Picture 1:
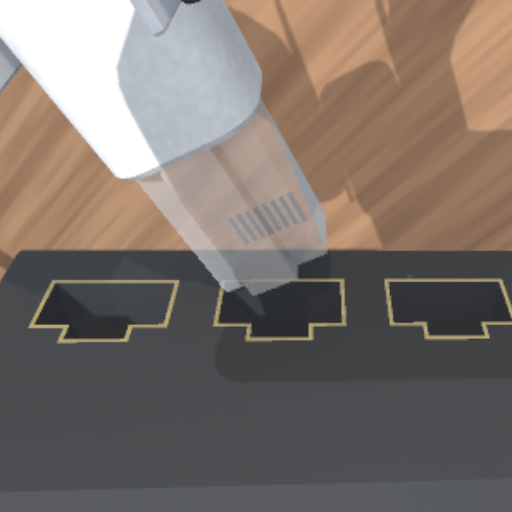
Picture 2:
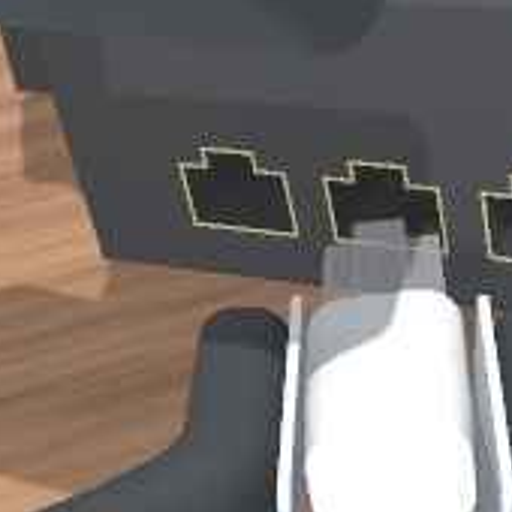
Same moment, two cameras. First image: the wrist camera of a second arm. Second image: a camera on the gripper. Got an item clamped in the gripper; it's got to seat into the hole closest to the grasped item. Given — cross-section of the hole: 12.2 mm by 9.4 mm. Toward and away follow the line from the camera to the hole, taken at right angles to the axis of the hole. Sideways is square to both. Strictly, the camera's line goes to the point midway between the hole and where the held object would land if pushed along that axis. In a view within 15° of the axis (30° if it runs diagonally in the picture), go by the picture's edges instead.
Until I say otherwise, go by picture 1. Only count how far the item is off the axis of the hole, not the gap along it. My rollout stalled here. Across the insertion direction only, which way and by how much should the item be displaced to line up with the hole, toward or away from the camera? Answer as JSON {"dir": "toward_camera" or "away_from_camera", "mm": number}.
{"dir": "toward_camera", "mm": 4.6}
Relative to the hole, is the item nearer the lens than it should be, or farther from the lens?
Farther
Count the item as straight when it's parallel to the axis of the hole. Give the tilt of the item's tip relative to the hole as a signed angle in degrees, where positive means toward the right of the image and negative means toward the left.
+25°
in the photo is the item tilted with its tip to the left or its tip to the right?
right
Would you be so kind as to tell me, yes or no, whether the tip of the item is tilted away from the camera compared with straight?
Yes
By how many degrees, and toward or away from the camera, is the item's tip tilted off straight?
3 degrees, away from the camera.
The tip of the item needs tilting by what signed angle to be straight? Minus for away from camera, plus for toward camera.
+3°
